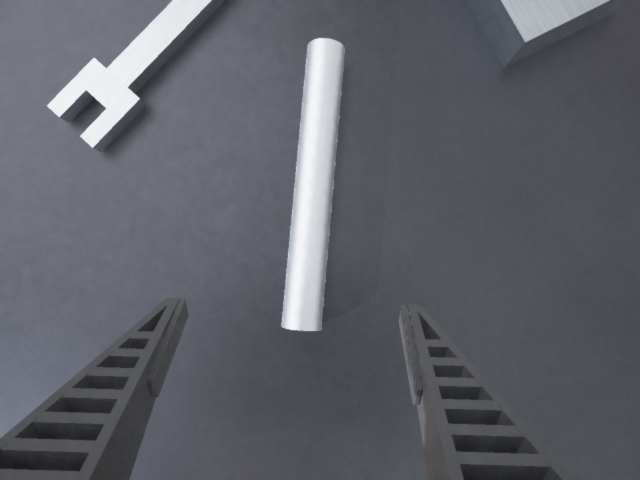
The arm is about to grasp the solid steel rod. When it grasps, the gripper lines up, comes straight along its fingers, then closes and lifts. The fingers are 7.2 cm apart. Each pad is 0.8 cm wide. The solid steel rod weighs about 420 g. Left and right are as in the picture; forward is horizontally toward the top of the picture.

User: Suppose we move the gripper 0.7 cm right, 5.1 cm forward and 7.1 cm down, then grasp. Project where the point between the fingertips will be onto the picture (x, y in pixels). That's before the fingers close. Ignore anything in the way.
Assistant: (317, 198)

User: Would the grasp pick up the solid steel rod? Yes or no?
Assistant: No
